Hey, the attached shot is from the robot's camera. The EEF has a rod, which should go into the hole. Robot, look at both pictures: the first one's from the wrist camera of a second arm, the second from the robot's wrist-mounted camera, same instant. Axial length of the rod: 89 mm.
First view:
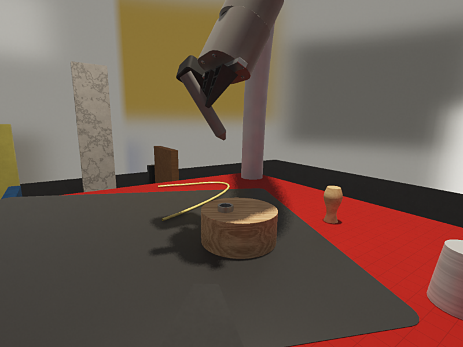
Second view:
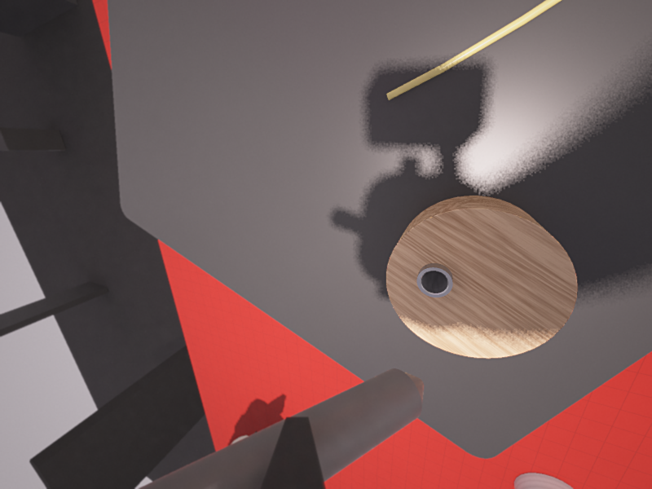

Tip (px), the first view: (224, 139)
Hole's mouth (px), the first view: (225, 205)
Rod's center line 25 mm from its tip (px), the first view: (214, 122)
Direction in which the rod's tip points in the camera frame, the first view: [0.50, 0.80, 0.32]
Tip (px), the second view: (419, 383)
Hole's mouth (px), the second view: (434, 282)
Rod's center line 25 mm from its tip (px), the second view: (364, 414)
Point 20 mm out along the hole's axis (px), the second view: (431, 298)
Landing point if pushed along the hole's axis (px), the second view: (435, 276)
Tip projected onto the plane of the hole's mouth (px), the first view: (224, 204)

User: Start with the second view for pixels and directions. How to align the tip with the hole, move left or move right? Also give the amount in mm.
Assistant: Left, 0.3 mm

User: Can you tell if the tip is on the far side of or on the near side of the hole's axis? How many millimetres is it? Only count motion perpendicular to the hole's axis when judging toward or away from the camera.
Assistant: Near side, 4.3 mm

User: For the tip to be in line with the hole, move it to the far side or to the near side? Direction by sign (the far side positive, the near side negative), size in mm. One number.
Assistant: 4.3

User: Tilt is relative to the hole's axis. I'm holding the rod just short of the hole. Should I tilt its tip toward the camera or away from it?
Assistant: Toward the camera.

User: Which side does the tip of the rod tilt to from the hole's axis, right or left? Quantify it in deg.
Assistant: Right, 31°

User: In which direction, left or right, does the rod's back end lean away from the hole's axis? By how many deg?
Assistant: Left, 31°
